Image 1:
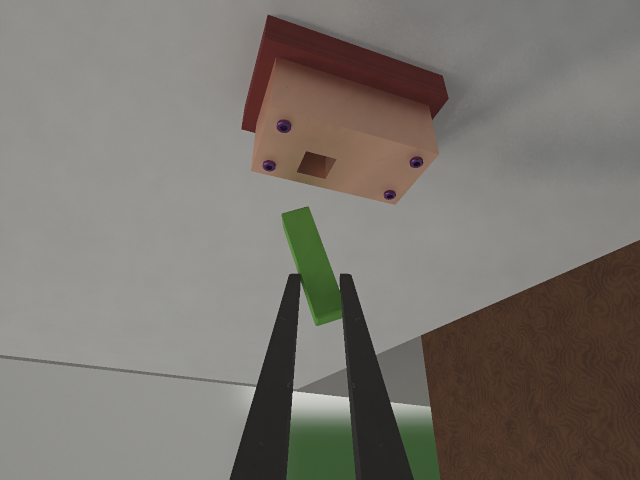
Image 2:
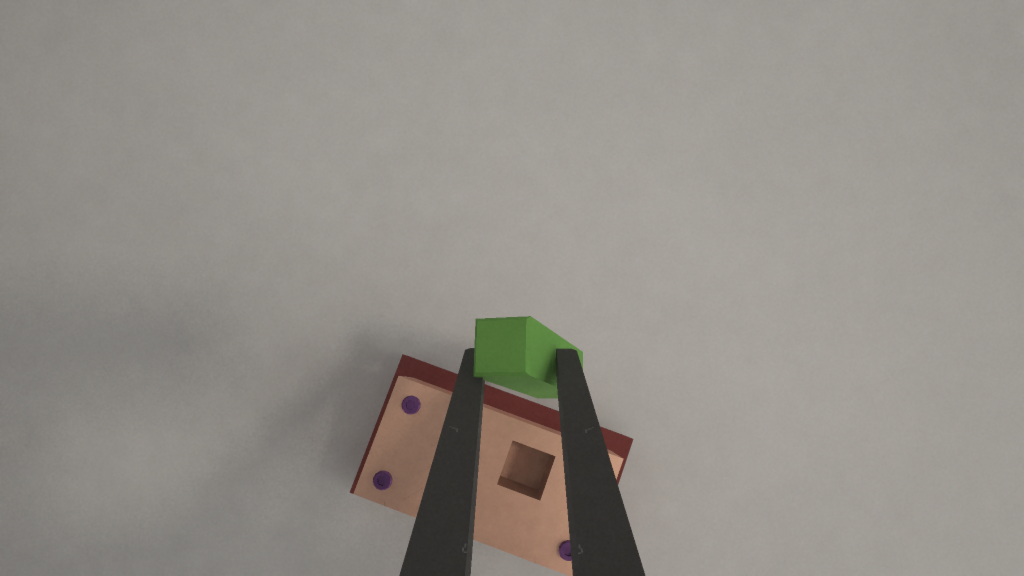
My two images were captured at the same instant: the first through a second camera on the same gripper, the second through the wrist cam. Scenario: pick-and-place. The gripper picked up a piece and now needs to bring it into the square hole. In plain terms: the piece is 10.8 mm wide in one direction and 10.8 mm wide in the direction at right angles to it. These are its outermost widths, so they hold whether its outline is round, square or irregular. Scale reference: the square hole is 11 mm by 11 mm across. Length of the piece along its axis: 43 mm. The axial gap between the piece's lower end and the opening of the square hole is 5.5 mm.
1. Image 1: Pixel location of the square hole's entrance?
(316, 165)

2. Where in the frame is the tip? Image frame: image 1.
(295, 216)

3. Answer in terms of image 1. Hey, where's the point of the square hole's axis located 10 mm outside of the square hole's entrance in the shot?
(315, 188)

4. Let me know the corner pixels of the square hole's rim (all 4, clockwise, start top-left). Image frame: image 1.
(306, 151), (336, 159), (325, 179), (296, 172)

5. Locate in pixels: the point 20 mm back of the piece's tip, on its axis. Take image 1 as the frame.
(310, 261)

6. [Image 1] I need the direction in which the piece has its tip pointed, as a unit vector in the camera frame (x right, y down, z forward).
[-0.31, -0.86, 0.41]

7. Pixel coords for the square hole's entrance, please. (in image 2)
(526, 470)

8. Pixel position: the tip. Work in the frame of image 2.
(561, 375)

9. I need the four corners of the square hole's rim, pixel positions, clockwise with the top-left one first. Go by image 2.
(512, 440), (555, 456), (540, 500), (496, 484)

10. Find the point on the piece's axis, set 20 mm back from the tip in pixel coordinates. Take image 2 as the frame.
(536, 363)

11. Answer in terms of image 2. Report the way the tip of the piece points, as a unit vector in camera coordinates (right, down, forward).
[0.32, 0.24, 0.92]

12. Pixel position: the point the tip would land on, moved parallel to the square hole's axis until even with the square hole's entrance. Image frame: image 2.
(560, 376)

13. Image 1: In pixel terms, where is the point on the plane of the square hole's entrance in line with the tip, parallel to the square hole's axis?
(295, 204)

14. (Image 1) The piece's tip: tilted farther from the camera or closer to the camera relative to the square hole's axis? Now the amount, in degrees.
6 deg closer

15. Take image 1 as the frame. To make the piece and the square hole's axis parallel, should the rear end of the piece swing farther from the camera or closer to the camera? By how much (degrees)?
6 deg closer

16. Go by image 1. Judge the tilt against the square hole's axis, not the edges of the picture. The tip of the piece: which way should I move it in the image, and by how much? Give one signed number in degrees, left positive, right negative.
-19°

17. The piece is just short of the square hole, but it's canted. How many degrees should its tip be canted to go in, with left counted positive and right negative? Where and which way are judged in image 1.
-19°

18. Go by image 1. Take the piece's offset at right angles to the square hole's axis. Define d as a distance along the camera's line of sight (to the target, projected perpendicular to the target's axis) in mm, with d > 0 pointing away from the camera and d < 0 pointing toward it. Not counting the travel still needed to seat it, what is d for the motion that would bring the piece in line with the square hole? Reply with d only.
-23

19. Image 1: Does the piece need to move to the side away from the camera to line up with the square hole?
No

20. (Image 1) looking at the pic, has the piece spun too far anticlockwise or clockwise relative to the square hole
anticlockwise

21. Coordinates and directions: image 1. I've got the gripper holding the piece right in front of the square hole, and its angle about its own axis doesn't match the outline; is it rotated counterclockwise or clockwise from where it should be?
It's rotated 20° counterclockwise from where it should be.

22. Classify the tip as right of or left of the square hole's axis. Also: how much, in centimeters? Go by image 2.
0.8 cm right

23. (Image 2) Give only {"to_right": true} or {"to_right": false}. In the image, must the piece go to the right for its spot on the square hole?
{"to_right": false}
